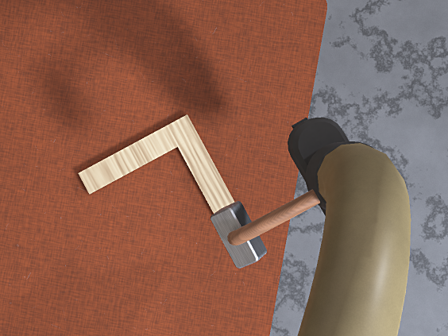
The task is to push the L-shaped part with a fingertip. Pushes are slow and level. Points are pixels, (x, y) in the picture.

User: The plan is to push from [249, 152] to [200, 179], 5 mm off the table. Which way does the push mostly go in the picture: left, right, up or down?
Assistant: left

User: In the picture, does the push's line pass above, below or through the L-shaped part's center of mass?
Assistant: Below it

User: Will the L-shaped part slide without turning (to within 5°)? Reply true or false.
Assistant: false
